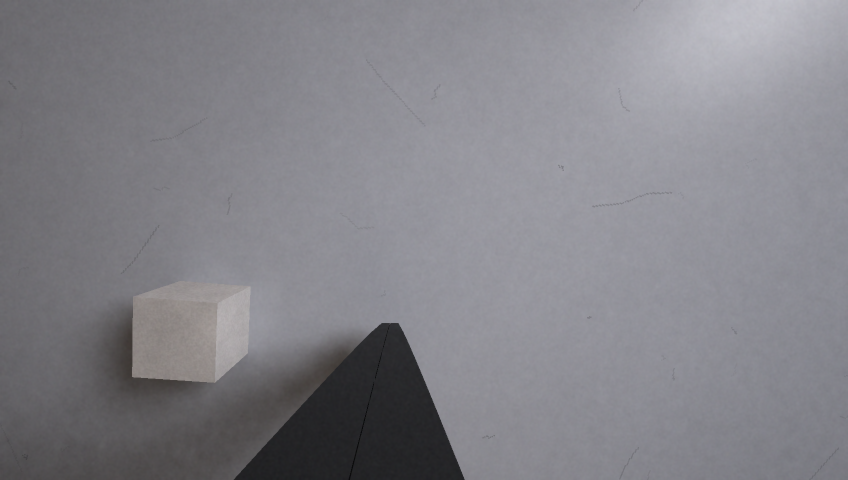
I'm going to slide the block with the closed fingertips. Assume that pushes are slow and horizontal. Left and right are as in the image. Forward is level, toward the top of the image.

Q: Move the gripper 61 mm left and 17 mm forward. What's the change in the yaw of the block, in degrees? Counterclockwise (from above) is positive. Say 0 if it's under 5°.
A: 15
